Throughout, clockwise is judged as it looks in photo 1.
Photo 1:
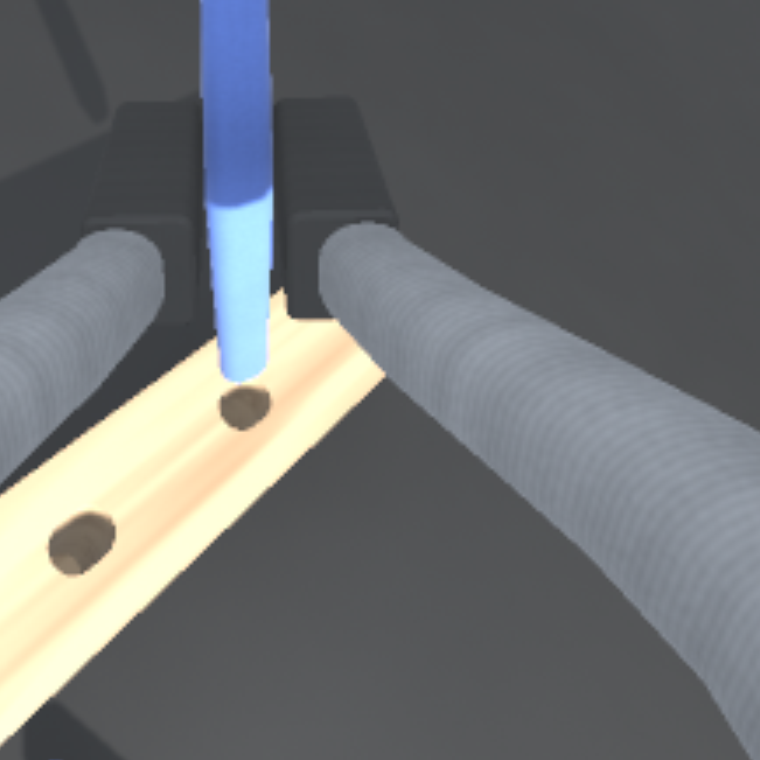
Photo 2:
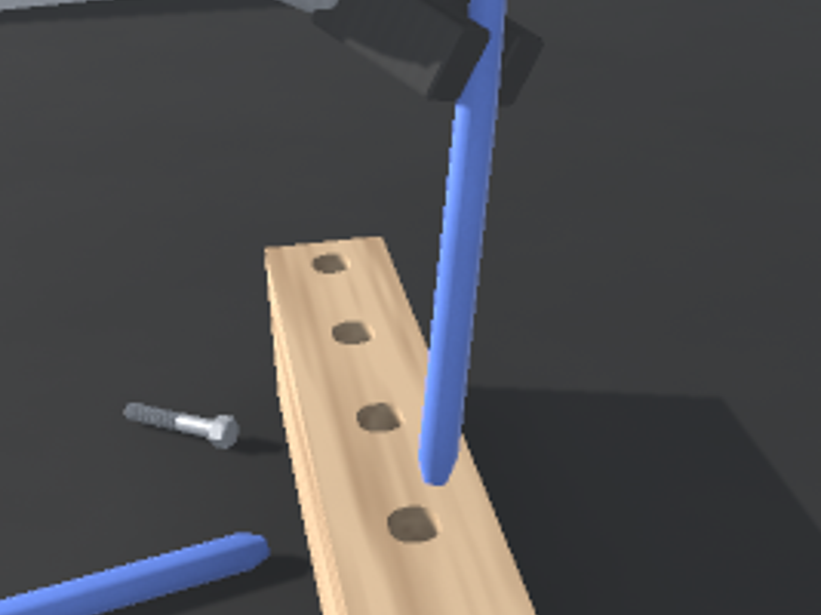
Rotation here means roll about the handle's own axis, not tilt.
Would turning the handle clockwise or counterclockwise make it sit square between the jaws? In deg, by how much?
Clockwise, 19°
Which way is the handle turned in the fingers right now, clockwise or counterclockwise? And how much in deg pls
Counterclockwise, 19°
